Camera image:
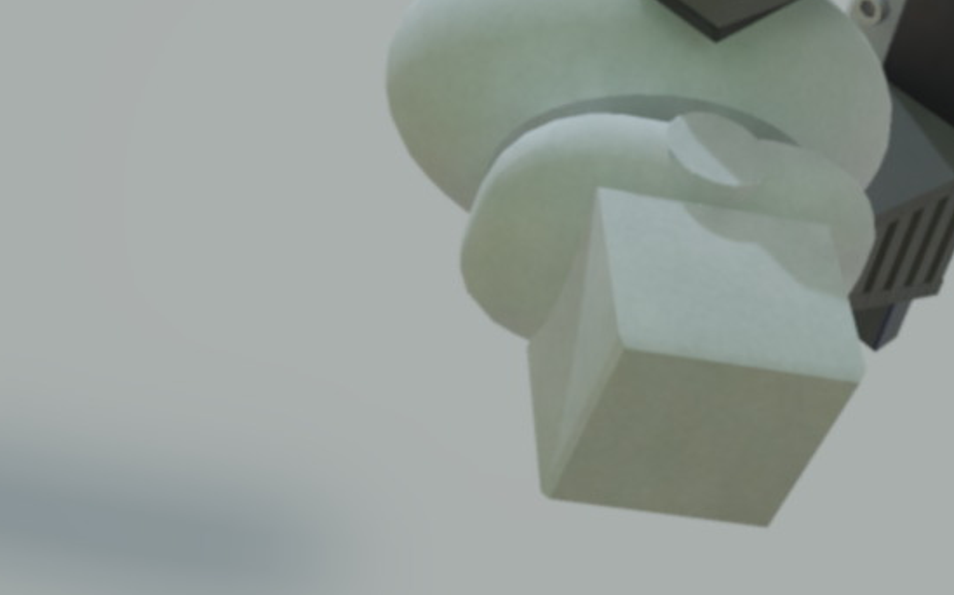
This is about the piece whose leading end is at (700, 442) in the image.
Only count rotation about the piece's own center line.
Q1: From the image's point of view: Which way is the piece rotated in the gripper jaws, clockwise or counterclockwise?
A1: Clockwise

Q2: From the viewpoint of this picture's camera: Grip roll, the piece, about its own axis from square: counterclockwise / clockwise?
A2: Clockwise
